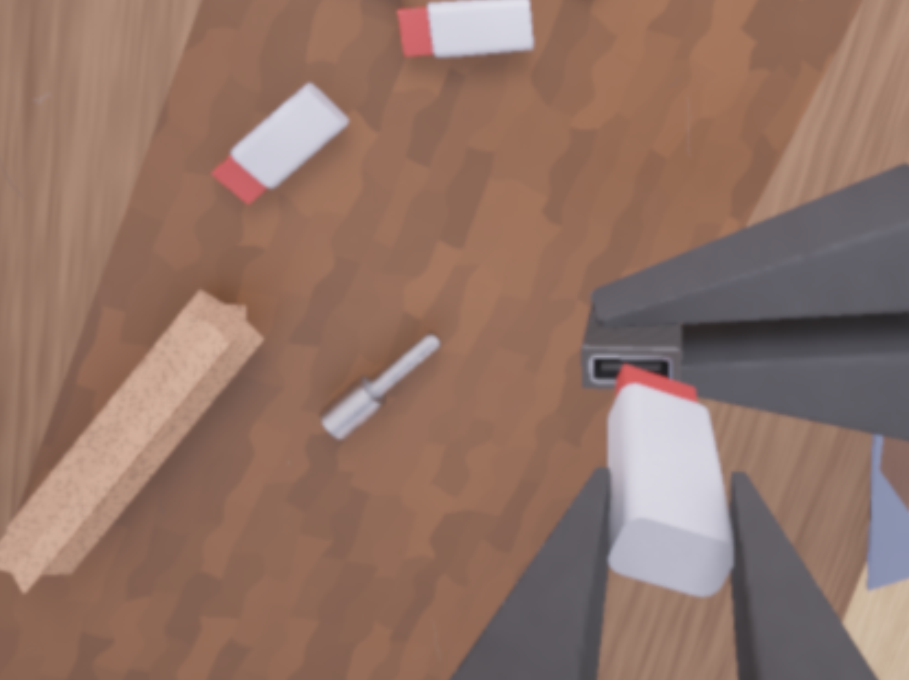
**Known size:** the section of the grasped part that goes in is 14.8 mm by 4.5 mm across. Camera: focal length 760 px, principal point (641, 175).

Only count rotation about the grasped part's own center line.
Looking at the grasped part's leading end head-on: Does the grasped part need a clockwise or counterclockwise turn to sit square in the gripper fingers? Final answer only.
clockwise

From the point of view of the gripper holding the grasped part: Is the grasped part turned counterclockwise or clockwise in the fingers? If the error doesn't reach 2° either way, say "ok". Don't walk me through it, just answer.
clockwise

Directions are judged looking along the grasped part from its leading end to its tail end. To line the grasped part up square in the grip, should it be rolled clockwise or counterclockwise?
clockwise

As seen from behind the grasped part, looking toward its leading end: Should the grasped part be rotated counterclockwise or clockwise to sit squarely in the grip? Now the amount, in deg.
counterclockwise, 22°
